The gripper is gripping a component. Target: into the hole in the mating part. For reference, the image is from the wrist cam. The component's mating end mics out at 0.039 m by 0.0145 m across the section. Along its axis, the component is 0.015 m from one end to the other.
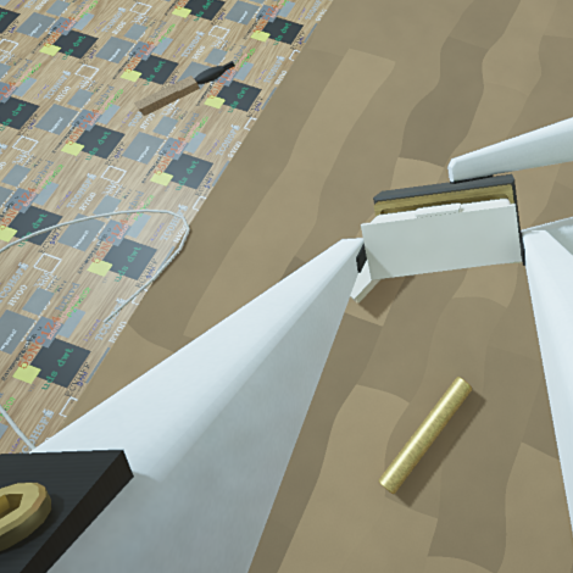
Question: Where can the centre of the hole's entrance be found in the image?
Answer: (446, 225)

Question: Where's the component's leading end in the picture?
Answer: (445, 231)

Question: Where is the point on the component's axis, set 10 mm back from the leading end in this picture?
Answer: (443, 239)

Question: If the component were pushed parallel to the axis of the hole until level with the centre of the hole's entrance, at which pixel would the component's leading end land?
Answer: (447, 224)

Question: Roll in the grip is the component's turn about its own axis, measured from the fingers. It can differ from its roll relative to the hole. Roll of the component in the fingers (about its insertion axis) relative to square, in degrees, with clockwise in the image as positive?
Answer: -5°

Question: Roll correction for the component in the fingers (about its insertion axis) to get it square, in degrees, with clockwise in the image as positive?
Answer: 5°

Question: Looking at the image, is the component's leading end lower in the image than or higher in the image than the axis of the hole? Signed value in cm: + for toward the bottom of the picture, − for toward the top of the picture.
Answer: -0.02
